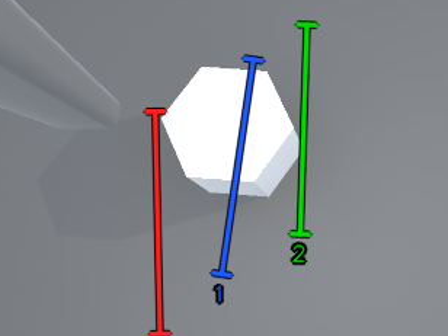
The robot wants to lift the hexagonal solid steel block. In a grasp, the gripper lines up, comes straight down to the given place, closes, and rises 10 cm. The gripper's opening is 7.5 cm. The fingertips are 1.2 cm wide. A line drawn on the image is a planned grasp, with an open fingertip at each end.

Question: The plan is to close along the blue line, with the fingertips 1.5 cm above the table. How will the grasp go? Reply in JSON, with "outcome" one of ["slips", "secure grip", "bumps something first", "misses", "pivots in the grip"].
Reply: {"outcome": "secure grip"}
